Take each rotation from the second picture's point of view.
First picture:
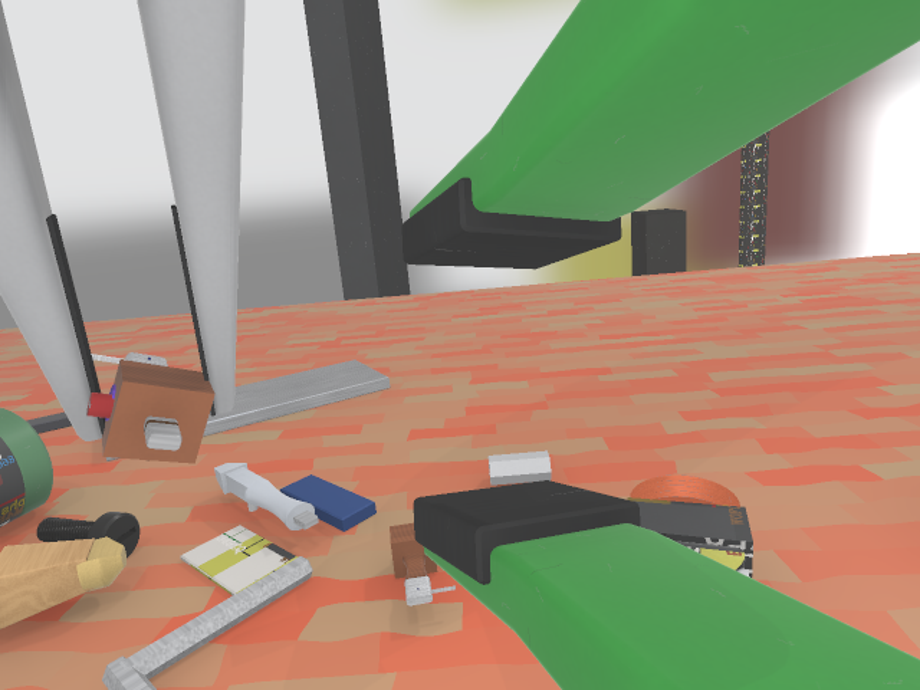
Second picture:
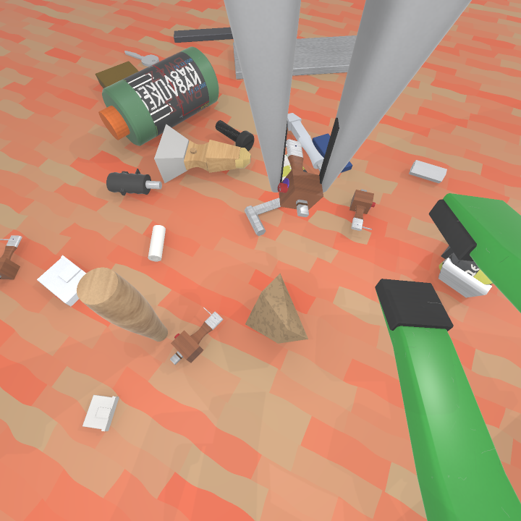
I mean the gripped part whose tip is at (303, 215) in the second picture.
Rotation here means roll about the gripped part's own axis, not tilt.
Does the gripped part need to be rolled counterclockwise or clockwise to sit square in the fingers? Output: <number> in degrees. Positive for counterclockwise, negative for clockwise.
24
